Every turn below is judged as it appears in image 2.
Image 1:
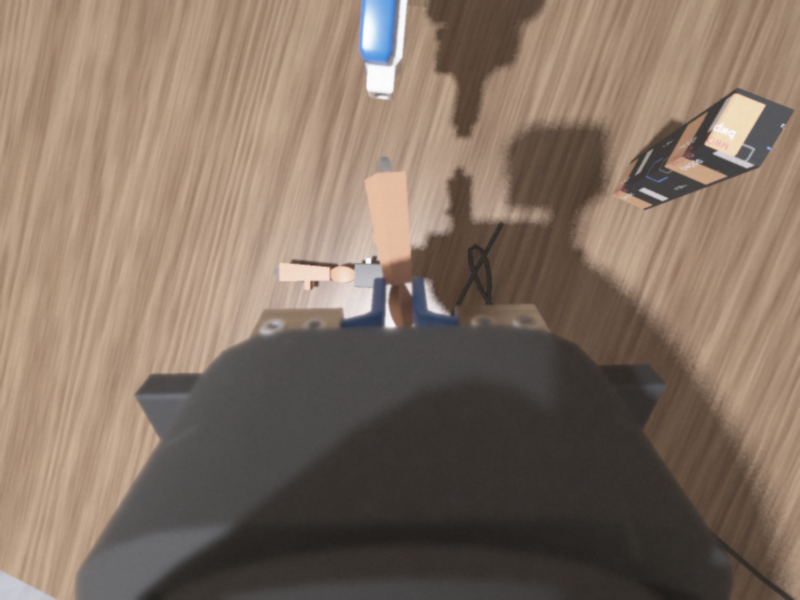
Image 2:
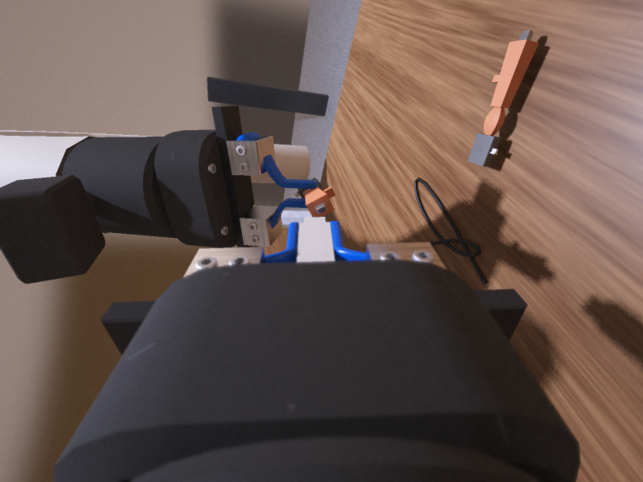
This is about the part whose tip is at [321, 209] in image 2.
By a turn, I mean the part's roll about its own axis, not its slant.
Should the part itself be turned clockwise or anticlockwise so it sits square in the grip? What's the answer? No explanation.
clockwise
